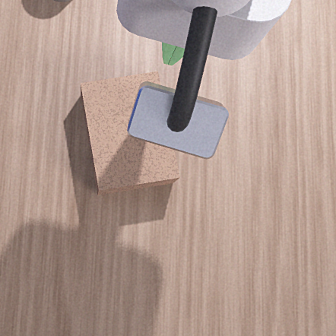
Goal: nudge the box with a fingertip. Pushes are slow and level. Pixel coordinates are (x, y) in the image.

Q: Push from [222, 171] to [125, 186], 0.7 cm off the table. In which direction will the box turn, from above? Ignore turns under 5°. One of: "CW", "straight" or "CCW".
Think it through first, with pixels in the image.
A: In the image, it goes mostly left.
The center of mass is at [127, 133].
The push's line passes below the center of mass.
Pushing left, below the center of mass, turns it clockwise.
Answer: CW
